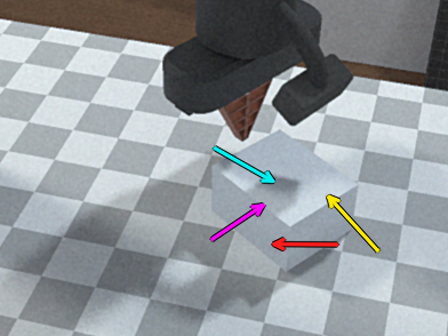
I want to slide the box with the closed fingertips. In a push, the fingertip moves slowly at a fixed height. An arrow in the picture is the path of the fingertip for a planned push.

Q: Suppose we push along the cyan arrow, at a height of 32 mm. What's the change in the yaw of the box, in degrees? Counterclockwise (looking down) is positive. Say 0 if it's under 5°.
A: 0
